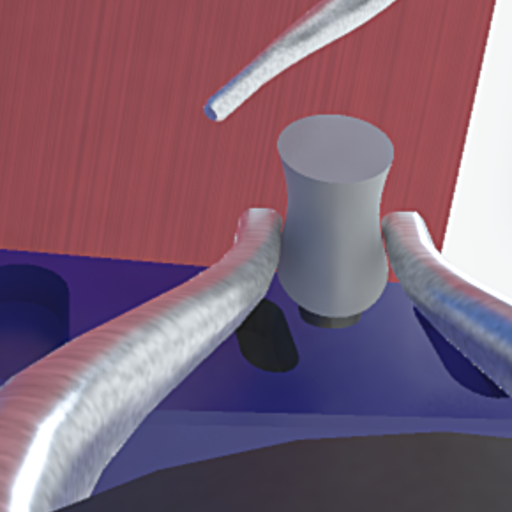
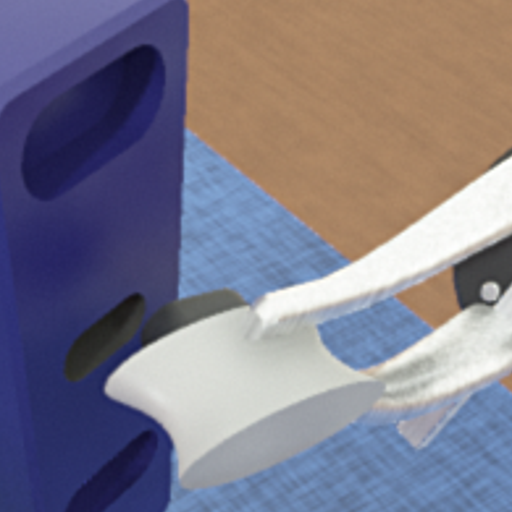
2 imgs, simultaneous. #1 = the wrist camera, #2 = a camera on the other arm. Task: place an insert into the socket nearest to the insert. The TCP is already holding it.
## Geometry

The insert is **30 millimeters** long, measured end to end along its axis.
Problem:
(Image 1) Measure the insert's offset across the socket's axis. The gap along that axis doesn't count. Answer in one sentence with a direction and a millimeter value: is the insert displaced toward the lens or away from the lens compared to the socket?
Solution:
It is displaced 3.9 mm toward the lens.

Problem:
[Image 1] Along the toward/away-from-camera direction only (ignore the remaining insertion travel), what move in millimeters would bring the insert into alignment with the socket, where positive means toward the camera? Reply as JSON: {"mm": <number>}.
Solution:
{"mm": -3.9}

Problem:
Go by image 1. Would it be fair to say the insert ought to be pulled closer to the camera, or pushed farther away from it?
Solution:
pushed

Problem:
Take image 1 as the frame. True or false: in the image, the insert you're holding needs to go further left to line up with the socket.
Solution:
True

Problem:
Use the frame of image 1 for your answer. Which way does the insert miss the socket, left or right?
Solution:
right

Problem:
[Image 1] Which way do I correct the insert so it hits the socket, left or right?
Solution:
left

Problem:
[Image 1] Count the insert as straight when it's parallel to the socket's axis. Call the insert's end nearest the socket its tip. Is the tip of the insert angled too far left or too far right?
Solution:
Too far right

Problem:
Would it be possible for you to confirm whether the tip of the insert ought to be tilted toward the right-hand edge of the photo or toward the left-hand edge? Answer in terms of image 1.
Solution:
It ought to be tilted toward the left-hand edge.

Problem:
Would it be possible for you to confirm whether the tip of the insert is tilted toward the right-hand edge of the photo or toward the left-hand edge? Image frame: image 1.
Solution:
It is tilted toward the right-hand edge.

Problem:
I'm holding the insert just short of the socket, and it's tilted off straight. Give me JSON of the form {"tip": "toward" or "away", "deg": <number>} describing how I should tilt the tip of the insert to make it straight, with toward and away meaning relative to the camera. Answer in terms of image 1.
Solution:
{"tip": "away", "deg": 8}

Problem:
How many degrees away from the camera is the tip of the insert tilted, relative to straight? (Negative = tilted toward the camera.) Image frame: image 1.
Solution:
-8°

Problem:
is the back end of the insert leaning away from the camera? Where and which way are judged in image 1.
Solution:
yes

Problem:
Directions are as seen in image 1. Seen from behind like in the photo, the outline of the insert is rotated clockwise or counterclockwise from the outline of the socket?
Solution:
clockwise

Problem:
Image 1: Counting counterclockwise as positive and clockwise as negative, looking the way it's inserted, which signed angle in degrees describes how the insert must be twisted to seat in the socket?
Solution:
16°

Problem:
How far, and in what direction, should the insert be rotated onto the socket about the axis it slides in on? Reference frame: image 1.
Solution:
16 degrees counterclockwise
